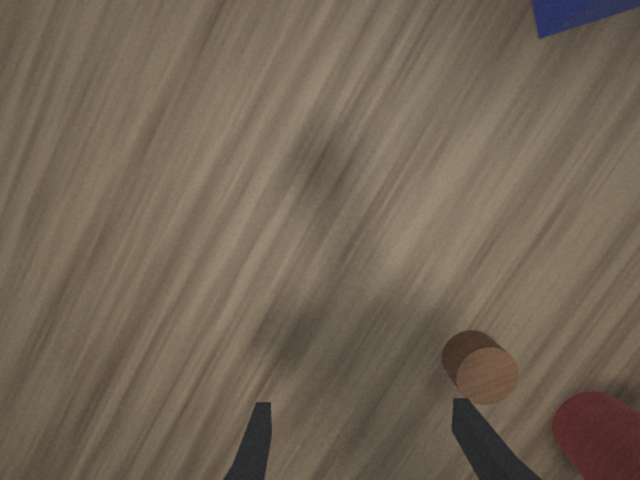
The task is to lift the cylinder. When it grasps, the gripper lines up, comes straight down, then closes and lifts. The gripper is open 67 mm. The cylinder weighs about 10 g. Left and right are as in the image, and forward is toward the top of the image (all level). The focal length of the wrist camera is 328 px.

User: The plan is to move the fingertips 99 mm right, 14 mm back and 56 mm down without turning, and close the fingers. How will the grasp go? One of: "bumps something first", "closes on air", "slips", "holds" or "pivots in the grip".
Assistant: bumps something first
